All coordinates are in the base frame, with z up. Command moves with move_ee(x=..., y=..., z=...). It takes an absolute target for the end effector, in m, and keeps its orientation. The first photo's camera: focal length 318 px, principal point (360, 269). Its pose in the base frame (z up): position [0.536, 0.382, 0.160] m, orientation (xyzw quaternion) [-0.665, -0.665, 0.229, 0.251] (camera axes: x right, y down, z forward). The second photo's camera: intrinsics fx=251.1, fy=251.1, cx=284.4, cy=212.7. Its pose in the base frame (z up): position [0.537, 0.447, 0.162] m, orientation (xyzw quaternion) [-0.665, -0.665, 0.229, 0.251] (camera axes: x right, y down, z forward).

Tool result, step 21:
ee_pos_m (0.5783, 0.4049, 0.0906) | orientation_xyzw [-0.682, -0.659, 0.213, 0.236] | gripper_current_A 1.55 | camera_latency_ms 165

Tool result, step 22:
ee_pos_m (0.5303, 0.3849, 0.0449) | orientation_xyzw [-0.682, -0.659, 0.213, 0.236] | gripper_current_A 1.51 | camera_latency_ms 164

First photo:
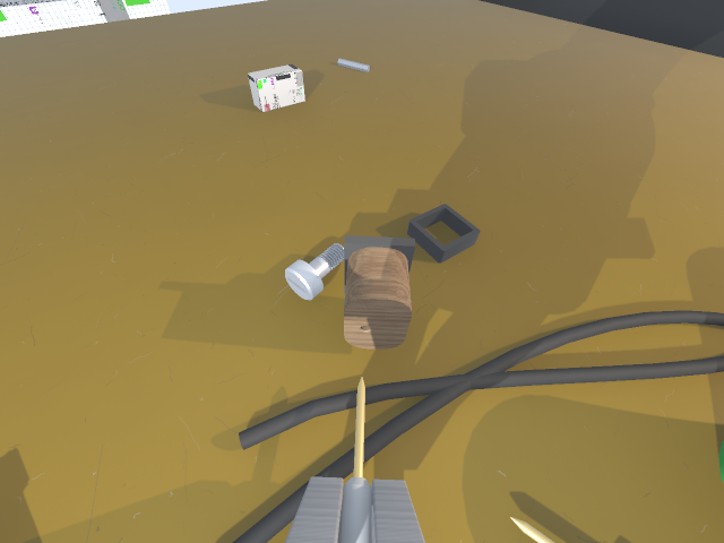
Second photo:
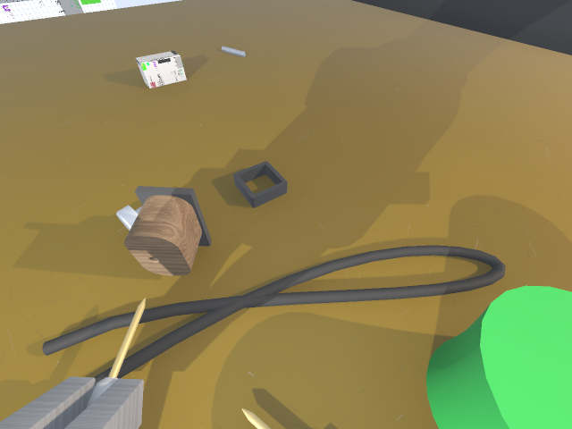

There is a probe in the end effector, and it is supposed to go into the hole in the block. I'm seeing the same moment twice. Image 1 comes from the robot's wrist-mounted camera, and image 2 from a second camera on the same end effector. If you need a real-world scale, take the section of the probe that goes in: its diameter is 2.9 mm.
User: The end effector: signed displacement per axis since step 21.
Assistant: (-0.0480, -0.0200, -0.0457)

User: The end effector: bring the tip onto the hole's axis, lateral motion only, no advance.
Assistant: move_ee(x=0.5303, y=0.3856, z=0.0521)
